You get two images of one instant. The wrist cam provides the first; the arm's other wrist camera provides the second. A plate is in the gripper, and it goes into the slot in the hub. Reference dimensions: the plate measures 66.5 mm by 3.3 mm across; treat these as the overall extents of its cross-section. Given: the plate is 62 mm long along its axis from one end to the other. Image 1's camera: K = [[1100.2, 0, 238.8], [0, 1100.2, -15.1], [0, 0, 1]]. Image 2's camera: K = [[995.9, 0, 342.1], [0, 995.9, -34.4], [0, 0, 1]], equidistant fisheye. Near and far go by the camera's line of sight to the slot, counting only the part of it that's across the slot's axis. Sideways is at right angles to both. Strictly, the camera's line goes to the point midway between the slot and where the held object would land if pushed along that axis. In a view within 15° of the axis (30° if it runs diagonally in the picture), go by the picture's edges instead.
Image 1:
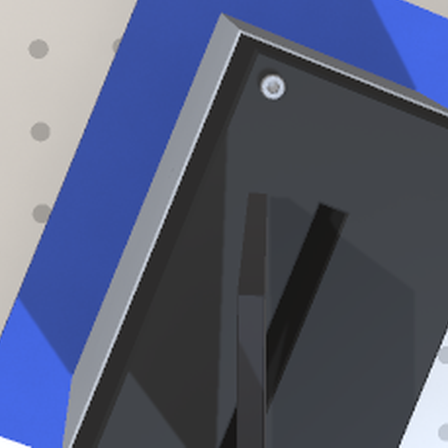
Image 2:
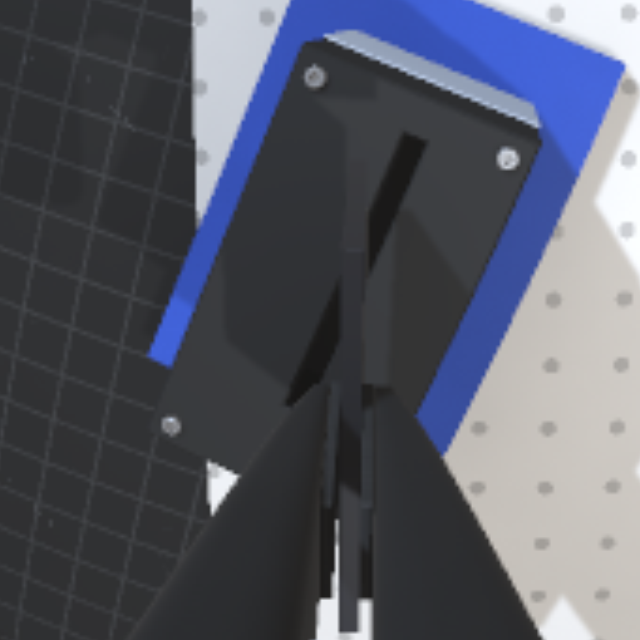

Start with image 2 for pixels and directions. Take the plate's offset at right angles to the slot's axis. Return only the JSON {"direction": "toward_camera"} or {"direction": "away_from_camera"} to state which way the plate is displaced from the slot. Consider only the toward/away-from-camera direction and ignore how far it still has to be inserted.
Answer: {"direction": "away_from_camera"}

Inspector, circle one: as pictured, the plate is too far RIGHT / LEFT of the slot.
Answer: Right

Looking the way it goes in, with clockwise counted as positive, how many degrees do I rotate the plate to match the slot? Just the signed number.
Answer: +22

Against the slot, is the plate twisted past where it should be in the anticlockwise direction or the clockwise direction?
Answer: anticlockwise

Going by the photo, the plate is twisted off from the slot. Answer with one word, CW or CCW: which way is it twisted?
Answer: CCW

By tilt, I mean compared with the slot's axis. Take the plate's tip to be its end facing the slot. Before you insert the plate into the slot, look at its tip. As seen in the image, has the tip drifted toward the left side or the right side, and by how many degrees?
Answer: The left side, 8 degrees

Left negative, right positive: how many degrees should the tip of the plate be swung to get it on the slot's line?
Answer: 8°

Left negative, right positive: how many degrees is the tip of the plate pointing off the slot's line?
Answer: -8°
